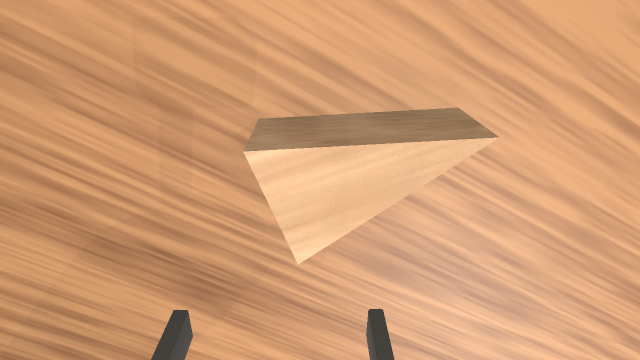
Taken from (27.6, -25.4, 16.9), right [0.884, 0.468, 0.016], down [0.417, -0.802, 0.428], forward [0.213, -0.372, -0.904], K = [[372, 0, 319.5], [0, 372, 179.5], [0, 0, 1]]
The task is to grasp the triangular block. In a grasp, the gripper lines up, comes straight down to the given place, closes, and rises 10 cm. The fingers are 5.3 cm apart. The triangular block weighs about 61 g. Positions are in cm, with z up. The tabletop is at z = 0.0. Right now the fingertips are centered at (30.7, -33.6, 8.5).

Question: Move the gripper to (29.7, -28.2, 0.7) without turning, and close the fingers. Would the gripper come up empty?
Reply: Yes

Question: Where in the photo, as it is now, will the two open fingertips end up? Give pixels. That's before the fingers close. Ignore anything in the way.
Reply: (263, 91) and (385, 92)

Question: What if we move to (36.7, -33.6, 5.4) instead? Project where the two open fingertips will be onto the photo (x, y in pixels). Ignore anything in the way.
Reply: (351, 311) and (479, 311)

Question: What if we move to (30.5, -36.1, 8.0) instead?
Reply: (165, 356) and (321, 355)

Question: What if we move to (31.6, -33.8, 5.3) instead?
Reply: (234, 269) and (371, 268)

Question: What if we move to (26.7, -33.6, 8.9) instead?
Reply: (44, 282) and (241, 281)

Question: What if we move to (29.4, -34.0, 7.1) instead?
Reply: (160, 282) and (319, 282)

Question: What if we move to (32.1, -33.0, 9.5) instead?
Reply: (235, 349) and (422, 348)

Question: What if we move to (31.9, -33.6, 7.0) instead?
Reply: (238, 297) and (390, 296)

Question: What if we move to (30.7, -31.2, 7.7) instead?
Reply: (227, 247) and (403, 247)
